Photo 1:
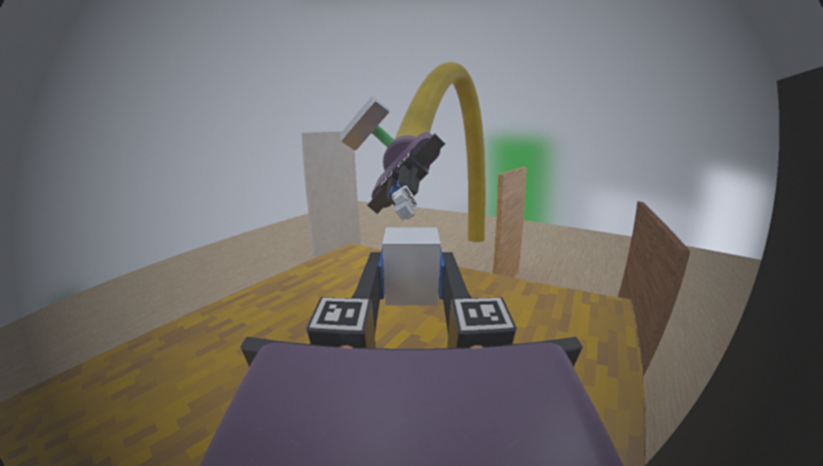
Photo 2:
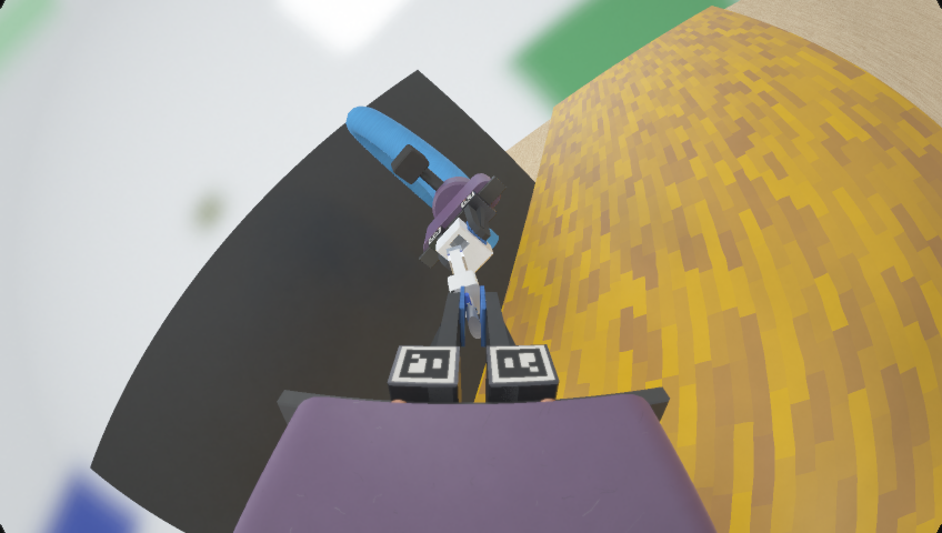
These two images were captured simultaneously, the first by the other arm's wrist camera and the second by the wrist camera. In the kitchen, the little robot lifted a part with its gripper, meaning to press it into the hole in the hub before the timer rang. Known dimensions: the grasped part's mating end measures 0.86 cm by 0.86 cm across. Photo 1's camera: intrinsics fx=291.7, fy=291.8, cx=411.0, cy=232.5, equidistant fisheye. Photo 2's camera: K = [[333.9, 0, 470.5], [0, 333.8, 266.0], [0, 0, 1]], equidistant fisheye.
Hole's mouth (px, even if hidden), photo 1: [406, 244]
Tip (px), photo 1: [404, 212]
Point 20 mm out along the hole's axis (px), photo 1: [407, 229]
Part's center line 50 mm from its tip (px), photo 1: [404, 199]
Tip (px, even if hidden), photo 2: [454, 251]
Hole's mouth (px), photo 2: [459, 244]
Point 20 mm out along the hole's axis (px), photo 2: [460, 254]
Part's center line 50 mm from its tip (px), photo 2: [466, 296]
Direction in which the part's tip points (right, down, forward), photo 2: [-0.15, -0.44, 0.88]
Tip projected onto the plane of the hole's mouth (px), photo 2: [453, 235]
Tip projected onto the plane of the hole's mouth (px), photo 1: [402, 231]

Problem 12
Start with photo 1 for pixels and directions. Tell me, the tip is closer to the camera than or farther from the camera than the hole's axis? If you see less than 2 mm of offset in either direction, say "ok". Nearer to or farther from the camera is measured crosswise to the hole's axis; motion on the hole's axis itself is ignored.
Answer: Closer

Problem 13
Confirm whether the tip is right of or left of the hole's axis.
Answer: Left

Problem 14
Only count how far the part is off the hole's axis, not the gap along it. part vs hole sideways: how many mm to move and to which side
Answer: 2 mm, right

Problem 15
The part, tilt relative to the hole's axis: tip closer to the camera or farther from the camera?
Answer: Closer

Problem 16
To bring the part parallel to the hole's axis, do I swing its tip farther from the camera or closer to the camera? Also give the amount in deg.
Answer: Farther, 6°

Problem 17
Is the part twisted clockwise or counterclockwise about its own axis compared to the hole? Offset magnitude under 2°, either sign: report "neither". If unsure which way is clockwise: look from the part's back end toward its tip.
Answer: Clockwise

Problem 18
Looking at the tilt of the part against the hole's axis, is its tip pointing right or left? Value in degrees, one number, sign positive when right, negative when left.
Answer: 1

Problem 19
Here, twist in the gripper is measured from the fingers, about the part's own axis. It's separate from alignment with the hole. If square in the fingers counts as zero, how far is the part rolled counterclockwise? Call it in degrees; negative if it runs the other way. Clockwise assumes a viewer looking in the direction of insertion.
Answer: 13

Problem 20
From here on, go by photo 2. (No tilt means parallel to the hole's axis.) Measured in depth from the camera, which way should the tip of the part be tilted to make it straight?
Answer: Away from the camera

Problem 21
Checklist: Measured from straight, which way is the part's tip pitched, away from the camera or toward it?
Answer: The tip is pitched 4° toward the camera.
